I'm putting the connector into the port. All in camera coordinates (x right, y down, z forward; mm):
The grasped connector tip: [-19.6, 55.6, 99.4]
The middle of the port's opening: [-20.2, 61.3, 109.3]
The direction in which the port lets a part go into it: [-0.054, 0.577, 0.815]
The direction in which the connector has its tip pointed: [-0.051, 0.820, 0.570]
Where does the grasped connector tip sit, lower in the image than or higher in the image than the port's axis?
Lower
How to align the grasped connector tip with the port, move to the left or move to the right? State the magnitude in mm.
0 mm
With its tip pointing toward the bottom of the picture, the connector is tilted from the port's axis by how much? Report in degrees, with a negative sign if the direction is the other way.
19.9
